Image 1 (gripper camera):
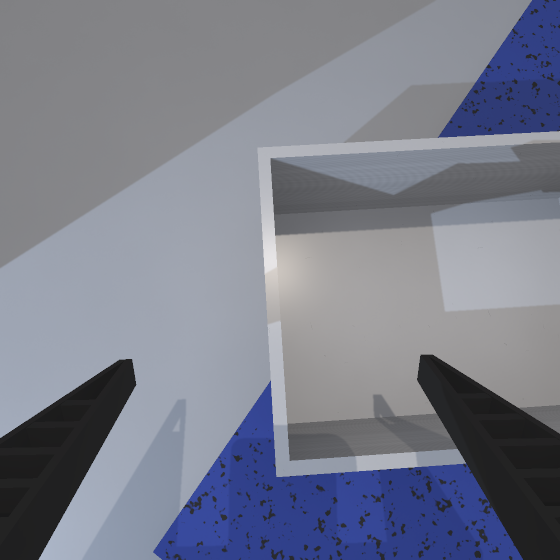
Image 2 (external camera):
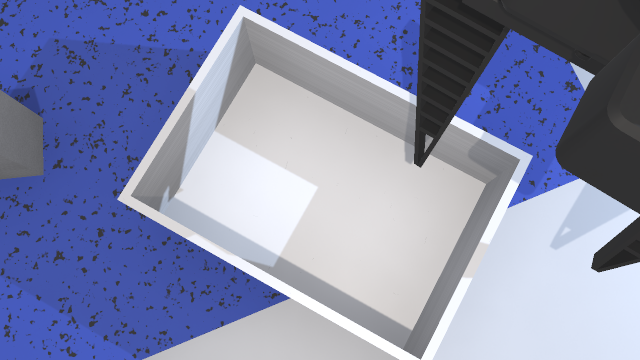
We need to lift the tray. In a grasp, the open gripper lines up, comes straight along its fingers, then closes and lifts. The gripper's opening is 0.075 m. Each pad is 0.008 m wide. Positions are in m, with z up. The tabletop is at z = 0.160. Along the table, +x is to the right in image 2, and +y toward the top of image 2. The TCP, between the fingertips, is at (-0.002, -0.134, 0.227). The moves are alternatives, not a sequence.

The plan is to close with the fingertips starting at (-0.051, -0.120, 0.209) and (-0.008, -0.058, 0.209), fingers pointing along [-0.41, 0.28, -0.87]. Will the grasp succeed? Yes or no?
Yes

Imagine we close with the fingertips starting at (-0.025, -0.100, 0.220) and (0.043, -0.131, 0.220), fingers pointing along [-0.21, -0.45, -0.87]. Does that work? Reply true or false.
false

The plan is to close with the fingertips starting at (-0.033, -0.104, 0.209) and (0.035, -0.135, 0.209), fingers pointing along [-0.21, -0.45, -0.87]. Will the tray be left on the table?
No

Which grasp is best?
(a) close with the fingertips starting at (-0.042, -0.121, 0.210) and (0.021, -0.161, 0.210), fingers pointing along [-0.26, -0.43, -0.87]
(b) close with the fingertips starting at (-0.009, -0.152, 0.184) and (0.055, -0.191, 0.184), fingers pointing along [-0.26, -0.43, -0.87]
(a)

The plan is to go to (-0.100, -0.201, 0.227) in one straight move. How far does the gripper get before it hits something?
All the way

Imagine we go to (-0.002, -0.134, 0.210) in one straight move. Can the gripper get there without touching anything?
Yes
